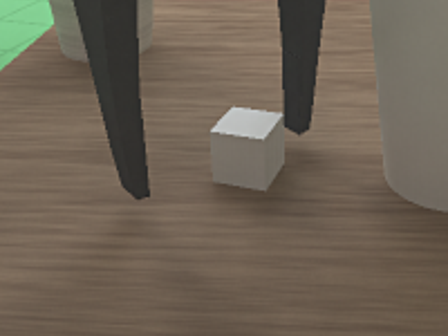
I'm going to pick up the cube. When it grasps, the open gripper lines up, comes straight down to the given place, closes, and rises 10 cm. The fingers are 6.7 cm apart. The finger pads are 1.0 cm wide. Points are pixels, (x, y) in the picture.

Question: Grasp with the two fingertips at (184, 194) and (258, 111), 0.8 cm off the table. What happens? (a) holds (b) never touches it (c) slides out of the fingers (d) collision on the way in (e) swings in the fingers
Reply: a
